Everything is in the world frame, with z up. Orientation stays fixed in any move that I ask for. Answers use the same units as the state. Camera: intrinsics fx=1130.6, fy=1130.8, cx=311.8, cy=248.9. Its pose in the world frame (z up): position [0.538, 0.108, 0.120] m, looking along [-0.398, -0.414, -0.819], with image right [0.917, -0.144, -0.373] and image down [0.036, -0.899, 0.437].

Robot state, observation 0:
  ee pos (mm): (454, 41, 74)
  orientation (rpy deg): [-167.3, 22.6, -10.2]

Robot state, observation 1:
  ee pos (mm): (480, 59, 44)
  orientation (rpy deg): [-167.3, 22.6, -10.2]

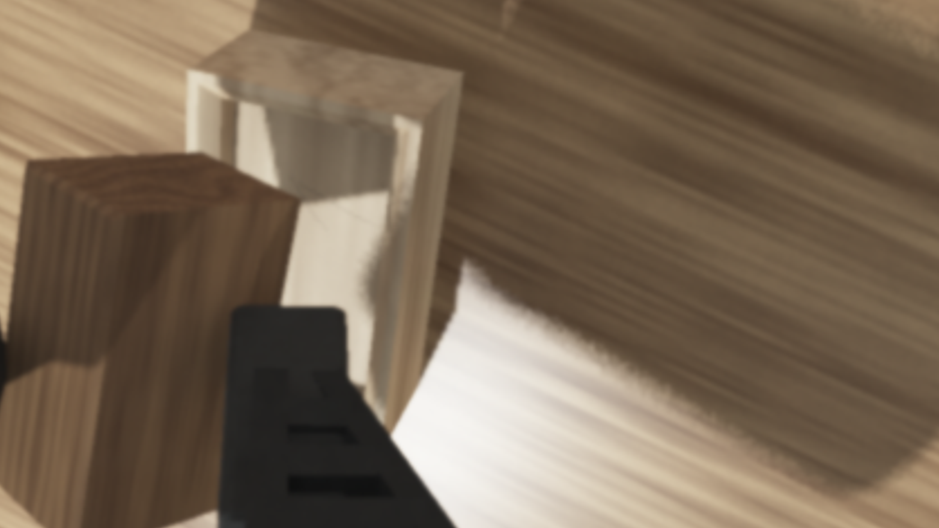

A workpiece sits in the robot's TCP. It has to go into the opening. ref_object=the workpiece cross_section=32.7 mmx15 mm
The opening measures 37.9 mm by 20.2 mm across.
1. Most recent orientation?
[-167.3, 22.6, -10.2]
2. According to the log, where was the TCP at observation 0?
(454, 41, 74)
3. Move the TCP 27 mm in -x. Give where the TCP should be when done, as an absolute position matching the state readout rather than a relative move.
(453, 59, 44)
